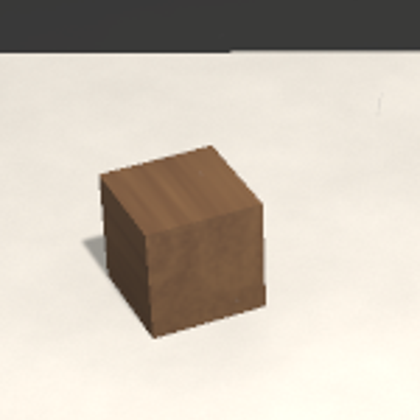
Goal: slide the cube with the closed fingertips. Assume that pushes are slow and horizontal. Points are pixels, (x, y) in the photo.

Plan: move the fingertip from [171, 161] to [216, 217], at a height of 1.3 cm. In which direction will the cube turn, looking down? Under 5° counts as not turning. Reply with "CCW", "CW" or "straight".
CW
